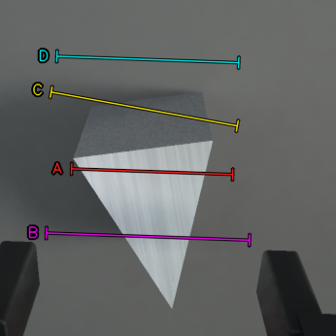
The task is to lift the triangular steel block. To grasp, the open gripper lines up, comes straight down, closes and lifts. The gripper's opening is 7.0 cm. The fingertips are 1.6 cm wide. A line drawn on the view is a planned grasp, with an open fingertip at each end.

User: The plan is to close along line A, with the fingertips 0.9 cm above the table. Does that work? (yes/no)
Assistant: yes
